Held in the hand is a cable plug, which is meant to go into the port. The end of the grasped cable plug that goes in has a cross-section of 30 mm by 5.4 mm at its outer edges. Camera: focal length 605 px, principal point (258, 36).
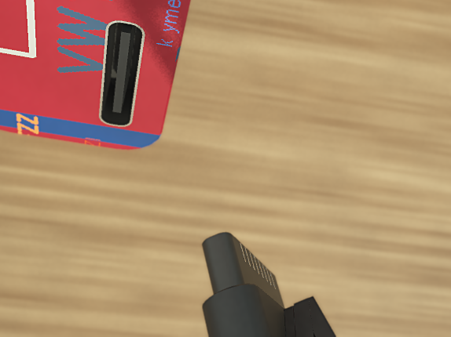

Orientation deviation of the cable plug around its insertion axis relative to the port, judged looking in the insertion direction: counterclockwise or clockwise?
counterclockwise

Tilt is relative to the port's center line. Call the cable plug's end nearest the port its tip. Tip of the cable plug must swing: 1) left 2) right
2

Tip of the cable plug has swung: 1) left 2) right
1

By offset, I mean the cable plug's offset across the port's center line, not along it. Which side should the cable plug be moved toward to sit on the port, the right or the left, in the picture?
left

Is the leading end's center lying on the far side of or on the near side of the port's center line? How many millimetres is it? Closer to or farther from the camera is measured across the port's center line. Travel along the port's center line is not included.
Far side, 17 mm

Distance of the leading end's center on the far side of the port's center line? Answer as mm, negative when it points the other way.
17
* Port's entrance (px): (120, 78)
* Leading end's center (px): (241, 260)
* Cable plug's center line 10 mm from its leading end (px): (256, 315)
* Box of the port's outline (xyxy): [101, 22, 142, 124]
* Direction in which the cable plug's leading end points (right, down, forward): [-0.28, -0.72, 0.64]
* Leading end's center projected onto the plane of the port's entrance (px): (248, 146)
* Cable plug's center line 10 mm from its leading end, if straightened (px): (238, 317)
